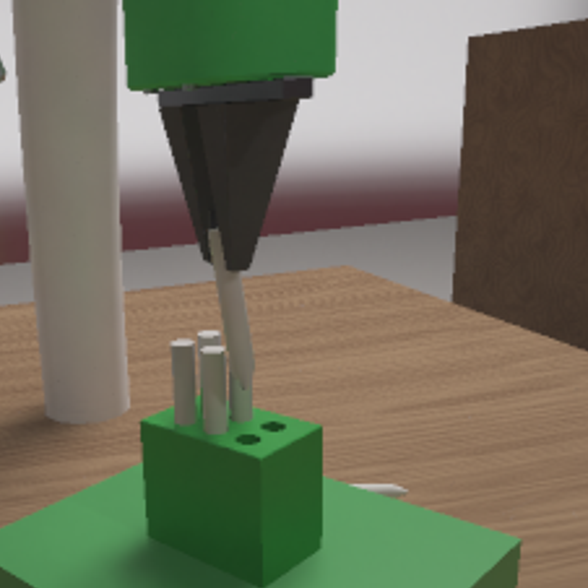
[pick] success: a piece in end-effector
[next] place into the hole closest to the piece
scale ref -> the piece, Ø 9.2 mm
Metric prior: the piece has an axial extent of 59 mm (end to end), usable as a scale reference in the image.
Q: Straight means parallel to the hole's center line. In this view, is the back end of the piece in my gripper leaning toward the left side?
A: Yes
